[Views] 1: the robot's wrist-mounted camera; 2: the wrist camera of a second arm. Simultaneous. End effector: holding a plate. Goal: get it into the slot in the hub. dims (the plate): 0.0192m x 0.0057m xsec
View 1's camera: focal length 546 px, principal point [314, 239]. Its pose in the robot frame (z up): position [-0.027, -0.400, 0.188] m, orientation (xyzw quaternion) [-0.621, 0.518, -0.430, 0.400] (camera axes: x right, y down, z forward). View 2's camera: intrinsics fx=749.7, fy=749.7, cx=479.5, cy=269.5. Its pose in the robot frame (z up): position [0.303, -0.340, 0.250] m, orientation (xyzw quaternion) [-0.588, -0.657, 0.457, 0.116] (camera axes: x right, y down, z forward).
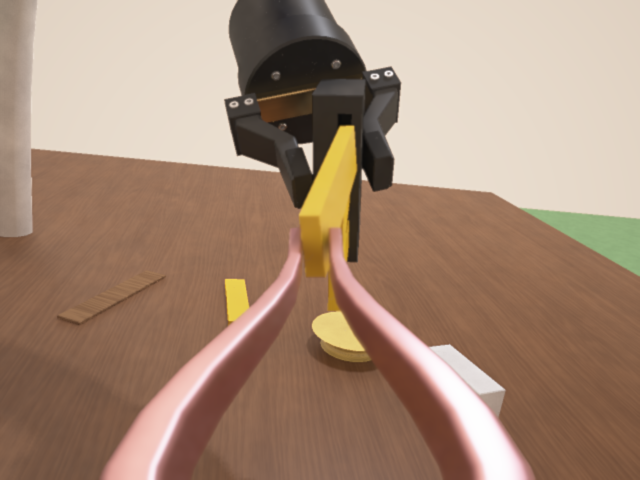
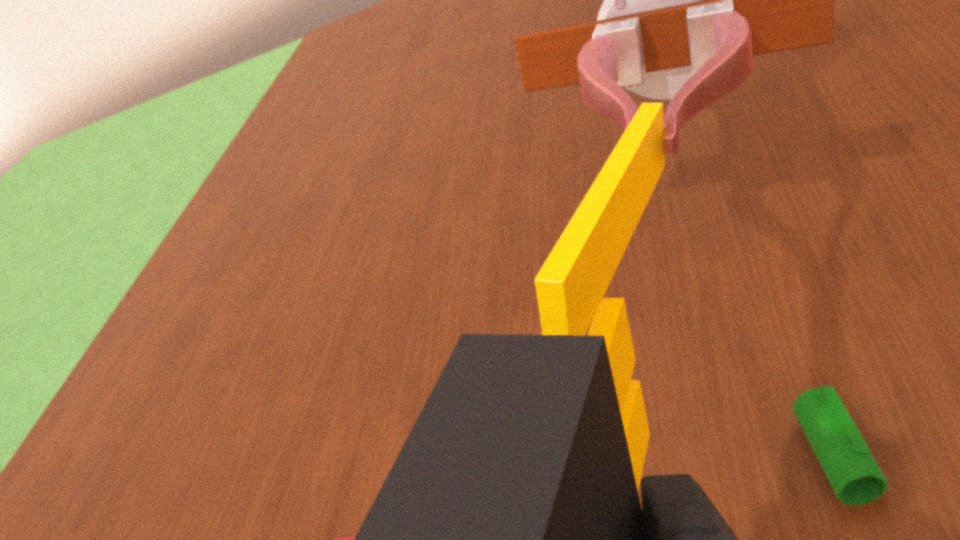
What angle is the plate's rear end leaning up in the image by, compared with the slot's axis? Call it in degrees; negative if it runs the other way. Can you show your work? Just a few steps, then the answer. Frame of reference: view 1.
Tip at [348, 148]
50 mm back along its center line: [332, 192]
If it were straight, that would be at [341, 185]
The difference has a component of 7.0 px down in the image
At about 2.8 px/mm, that's 7.0 / 2.8 = 2.5 mm
Its rear end leans asin(2.5 / 50) = 3° that way, so its tip points up in the image
So: -3
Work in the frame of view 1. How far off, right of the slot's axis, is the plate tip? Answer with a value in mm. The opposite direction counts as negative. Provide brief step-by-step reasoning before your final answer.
Tip at [348, 148], slot at [344, 135]
Gap along the axis ≈ 24.9 mm
Pushed straight in, it lands at [350, 134]
Its miss has a component of 6.6 px right
Scale that way ≈ 2.16 px/mm
Offset = 6.6 / 2.16 = 3.1 mm
So: 3.1
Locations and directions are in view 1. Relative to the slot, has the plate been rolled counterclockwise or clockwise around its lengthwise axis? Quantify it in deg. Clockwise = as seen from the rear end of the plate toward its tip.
5° counterclockwise
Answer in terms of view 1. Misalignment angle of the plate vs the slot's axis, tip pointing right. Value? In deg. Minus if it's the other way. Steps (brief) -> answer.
Tip at [348, 148]
50 mm back along its center line: [332, 192]
If it were straight, that would be at [341, 185]
The difference has a component of 9.3 px left
At about 2.94 px/mm, that's 9.3 / 2.94 = 3.2 mm
Its rear end leans asin(3.2 / 50) = 4° that way, so its tip points right
So: 4
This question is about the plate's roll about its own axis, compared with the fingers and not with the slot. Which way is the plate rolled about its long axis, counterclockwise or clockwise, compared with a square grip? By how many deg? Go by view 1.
5° counterclockwise
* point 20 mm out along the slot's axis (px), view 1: [341, 146]
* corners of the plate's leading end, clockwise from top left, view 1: [340, 126], [353, 125], [356, 169], [343, 170]
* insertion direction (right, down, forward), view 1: [0.10, -0.41, 0.91]
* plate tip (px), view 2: [554, 321]
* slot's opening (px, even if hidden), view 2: [535, 415]
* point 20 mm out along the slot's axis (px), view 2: [563, 339]
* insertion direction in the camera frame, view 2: [-0.32, 0.58, -0.75]
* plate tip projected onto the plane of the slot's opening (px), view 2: [518, 413]
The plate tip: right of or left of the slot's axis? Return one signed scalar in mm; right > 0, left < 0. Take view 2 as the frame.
-2.9
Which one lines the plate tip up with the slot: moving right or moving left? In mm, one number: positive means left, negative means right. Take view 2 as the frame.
-2.9
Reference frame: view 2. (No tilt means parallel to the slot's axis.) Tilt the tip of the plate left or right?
Right
